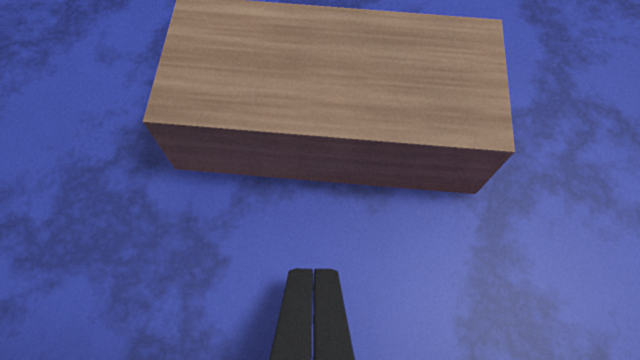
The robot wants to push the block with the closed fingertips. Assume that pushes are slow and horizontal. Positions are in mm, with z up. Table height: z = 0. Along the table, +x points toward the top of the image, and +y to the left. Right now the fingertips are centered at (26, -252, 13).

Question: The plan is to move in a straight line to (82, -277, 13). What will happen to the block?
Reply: It slides, and turns counterclockwise by about 30° (seen from above).
